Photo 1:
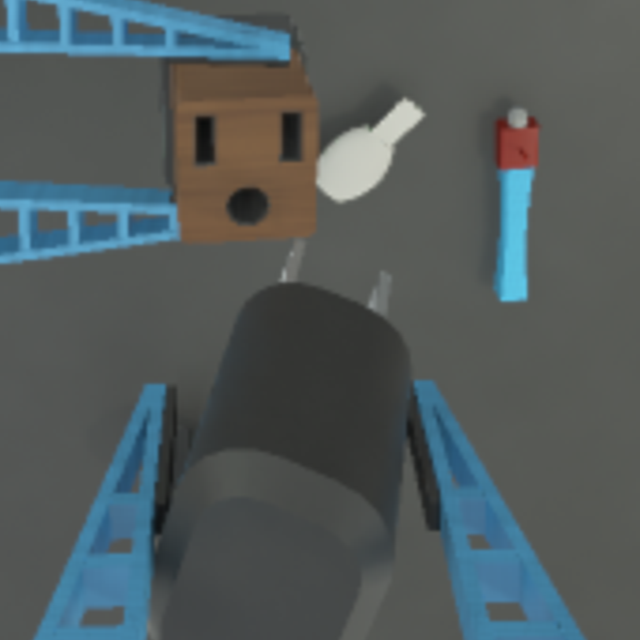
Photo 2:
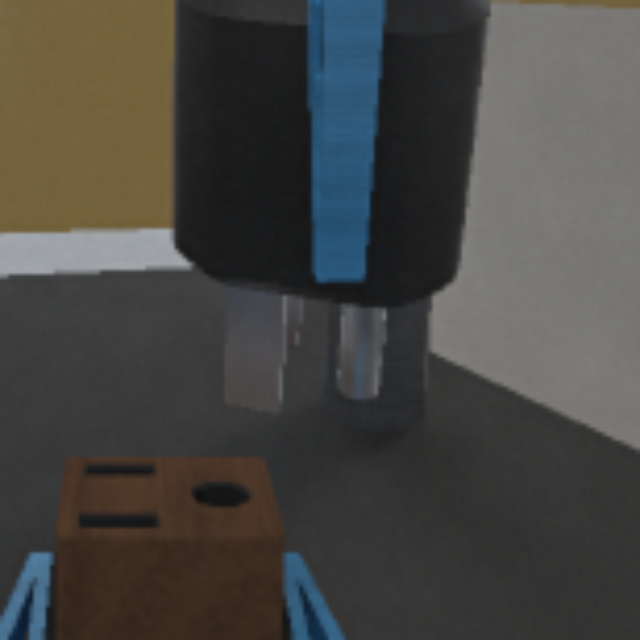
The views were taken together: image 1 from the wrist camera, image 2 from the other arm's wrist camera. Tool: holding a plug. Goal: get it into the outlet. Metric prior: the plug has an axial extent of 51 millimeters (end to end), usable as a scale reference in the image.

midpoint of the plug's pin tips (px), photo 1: x=326, y=301
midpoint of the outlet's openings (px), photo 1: x=248, y=170
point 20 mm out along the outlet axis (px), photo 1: x=266, y=247
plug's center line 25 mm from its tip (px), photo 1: x=298, y=424
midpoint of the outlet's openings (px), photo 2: x=167, y=493
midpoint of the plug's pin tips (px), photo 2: x=306, y=381
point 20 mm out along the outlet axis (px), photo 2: x=167, y=312
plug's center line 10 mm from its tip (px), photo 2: x=311, y=308
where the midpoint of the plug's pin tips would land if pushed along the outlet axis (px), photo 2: x=305, y=456
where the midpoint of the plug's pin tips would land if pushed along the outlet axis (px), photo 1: x=315, y=265
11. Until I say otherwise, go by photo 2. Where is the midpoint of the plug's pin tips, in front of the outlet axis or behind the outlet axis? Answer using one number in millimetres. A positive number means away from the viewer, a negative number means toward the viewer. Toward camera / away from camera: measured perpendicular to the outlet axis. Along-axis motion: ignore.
12
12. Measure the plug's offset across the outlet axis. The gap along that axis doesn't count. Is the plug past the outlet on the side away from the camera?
Yes
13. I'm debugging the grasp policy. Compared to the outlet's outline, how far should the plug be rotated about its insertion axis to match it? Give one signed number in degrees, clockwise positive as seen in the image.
-17°
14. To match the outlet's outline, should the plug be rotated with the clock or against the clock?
against
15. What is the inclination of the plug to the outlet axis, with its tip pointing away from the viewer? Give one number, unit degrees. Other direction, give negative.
18
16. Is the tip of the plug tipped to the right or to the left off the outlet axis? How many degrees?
1° left
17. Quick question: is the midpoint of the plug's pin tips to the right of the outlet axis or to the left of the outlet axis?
right
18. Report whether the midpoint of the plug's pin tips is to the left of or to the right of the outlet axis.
right
